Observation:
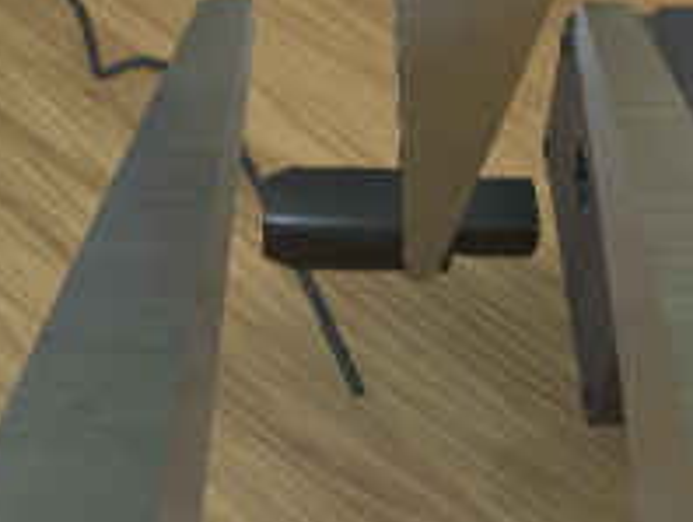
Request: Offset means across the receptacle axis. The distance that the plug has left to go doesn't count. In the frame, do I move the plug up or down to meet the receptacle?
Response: up

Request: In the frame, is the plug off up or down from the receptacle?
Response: down

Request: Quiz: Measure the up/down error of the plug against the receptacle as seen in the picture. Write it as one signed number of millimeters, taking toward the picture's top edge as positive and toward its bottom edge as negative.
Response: -8.4 mm
